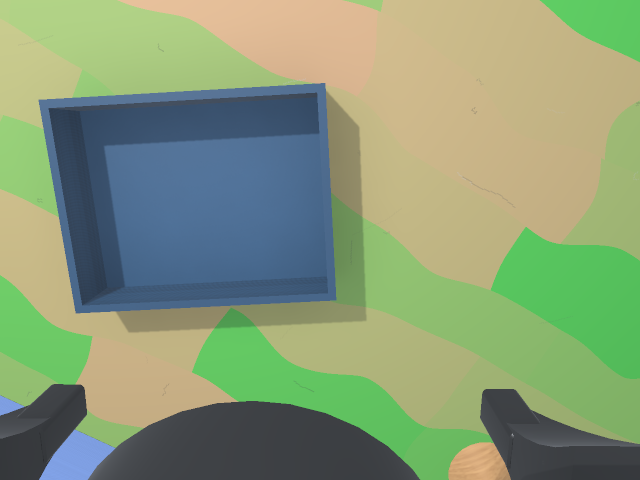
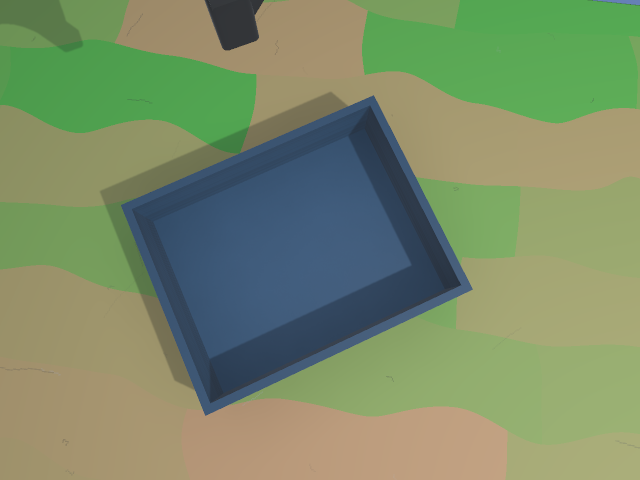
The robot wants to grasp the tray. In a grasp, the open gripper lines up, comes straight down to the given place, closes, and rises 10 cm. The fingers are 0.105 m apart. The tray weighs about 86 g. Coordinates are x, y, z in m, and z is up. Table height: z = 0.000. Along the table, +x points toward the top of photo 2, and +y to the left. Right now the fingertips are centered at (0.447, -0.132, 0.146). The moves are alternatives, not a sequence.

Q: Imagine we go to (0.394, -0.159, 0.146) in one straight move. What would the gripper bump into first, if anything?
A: Nothing

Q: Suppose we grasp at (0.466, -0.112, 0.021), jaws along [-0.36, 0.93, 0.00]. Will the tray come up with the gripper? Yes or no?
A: No

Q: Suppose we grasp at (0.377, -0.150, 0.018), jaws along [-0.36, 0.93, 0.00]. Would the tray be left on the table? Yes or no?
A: No

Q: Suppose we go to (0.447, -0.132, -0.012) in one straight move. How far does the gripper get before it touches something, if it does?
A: About 0.143 m

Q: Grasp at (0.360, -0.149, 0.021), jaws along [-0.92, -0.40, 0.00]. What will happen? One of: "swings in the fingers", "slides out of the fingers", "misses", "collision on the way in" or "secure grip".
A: collision on the way in

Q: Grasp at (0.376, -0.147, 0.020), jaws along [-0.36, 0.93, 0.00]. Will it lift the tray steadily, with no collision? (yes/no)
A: yes

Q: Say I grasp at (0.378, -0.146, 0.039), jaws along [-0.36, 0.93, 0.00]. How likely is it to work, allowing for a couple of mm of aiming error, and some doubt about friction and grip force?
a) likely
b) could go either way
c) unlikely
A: c

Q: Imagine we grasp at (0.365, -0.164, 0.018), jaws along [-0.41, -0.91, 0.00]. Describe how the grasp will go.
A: It slips out as the fingers close.

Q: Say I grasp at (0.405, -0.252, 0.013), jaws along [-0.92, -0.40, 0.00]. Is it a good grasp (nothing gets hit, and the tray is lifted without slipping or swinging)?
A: Yes

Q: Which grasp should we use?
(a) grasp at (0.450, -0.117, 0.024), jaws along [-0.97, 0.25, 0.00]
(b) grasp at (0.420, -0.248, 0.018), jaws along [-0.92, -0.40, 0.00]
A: (b)

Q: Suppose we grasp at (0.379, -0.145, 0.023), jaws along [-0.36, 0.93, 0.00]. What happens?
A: It's held firmly, and lifts cleanly.

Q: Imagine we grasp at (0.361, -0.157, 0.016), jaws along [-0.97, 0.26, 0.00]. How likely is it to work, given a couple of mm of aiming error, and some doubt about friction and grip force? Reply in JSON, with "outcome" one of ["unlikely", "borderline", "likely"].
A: {"outcome": "likely"}

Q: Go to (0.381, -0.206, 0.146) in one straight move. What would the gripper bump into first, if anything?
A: Nothing

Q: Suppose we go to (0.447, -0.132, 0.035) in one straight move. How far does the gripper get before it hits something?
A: All the way
